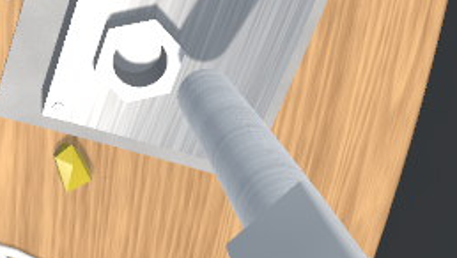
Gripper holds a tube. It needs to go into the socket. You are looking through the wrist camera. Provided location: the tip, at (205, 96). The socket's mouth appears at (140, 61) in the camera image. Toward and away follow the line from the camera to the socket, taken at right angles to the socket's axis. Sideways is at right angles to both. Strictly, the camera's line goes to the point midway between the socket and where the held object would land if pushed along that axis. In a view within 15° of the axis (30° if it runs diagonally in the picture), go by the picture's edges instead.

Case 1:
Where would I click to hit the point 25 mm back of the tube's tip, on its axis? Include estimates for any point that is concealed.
(220, 118)

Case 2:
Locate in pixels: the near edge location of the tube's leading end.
(194, 71)

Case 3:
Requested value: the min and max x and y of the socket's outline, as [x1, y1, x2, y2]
[112, 35, 167, 87]

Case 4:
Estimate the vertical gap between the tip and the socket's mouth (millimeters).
27.7 mm

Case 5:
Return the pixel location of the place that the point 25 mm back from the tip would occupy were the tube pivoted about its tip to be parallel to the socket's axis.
(220, 123)

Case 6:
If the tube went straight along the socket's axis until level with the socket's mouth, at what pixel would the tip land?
(192, 70)

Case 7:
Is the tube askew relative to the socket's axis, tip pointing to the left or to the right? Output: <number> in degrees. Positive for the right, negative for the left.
-2.2

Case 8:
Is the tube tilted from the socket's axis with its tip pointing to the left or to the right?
Left

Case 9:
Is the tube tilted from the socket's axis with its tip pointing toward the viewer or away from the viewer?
Away

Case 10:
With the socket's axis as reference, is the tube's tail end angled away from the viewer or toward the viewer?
Toward

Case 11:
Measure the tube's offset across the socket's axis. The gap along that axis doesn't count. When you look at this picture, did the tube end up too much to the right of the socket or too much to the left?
right

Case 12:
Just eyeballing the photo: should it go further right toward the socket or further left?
It should go further left.

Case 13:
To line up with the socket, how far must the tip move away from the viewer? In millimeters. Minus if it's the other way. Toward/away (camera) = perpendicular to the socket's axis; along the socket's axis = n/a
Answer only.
-12.3

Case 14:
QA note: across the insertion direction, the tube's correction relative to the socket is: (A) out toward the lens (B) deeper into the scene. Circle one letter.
A
